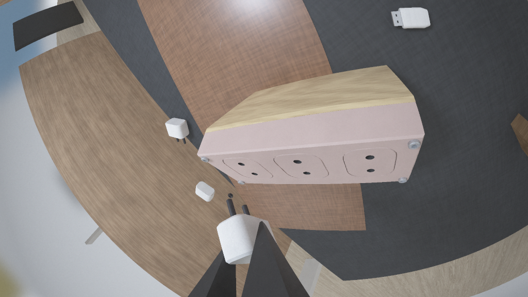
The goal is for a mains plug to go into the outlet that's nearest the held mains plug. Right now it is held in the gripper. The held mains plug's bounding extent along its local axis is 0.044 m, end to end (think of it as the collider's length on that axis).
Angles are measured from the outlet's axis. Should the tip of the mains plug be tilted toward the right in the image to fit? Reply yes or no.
yes
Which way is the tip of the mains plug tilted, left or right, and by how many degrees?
Left, 27 degrees
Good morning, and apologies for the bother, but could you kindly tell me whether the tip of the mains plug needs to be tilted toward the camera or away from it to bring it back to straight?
Toward
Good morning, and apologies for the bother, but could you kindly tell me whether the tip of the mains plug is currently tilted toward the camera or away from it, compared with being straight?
Away
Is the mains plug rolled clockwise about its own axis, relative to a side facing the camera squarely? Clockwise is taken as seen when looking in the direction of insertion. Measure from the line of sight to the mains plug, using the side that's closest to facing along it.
No
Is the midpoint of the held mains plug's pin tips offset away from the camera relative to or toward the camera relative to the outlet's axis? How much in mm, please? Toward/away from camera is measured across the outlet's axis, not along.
Can't tell exactly from this view: probably between 5.0 mm toward and 6.0 mm away. I'd look again from closer, or from another side.
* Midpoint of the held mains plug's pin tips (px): (236,202)
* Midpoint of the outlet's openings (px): (248,169)
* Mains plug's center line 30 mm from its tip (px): (248,239)
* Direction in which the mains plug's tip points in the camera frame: [-0.33, -0.70, 0.63]
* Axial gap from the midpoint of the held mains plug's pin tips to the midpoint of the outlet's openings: 28.0 mm
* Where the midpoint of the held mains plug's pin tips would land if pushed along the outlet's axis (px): (245,169)
